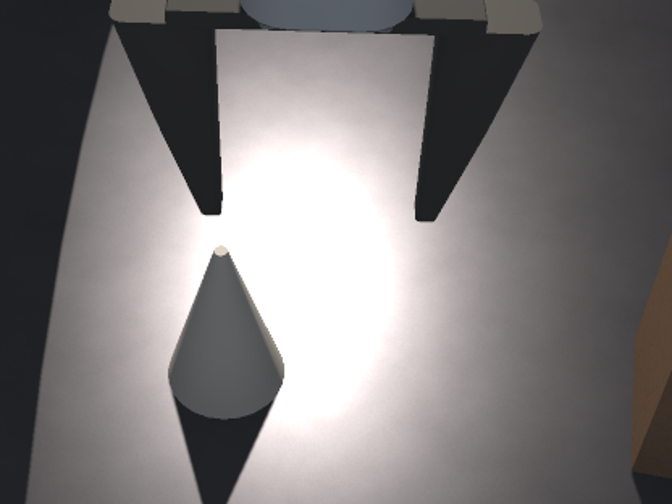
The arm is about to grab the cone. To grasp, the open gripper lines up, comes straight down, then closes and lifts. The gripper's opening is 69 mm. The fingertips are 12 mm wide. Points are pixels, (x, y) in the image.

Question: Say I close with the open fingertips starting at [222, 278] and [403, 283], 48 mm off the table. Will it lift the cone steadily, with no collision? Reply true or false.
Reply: false
